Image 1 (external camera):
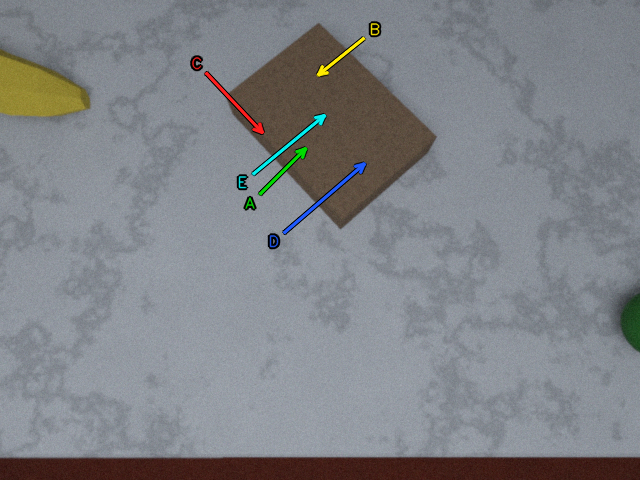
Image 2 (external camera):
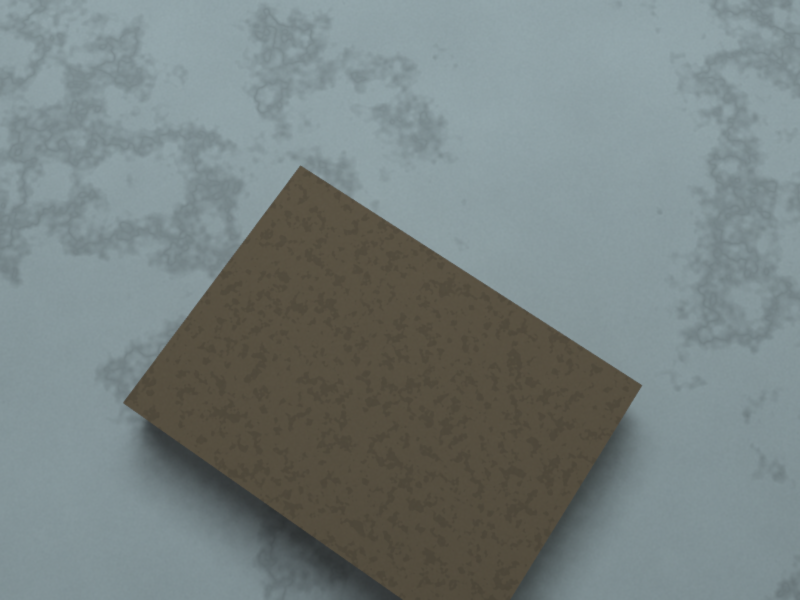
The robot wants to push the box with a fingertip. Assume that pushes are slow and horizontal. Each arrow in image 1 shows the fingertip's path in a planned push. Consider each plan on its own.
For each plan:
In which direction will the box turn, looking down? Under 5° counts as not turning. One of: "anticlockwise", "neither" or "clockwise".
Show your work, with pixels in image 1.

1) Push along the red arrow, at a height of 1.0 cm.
Center of mass: (329, 125)
Path: (206, 73) to (262, 132)
Looking along the push, its line passes 3.0 cm right of the center of mass.
Pushing on the right turns it counterclockwise.
Answer: anticlockwise

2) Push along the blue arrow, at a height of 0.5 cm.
Center of mass: (329, 125)
Path: (284, 232) to (364, 164)
Looking along the push, its line passes 2.8 cm right of the center of mass.
Pushing on the right turns it counterclockwise.
Answer: anticlockwise
